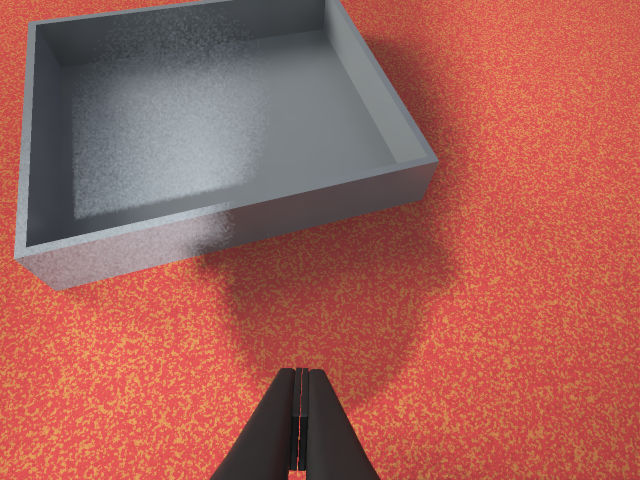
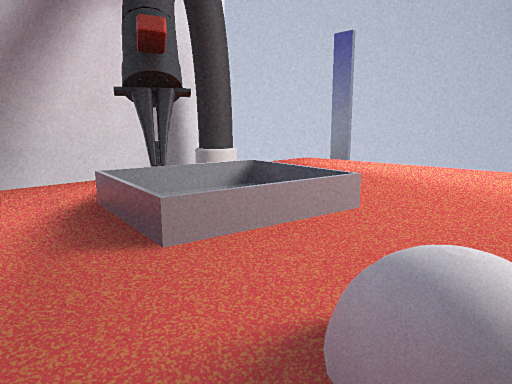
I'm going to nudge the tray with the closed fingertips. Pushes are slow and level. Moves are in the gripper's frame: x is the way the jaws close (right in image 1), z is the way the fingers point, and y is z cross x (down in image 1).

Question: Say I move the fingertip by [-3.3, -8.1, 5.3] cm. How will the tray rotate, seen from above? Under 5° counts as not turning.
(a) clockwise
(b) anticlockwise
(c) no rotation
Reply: c

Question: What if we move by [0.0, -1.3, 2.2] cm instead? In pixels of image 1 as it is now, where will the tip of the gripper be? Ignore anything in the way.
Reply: [303, 334]

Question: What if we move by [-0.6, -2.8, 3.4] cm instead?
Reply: [291, 293]

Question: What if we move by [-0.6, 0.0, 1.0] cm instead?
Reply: [286, 376]
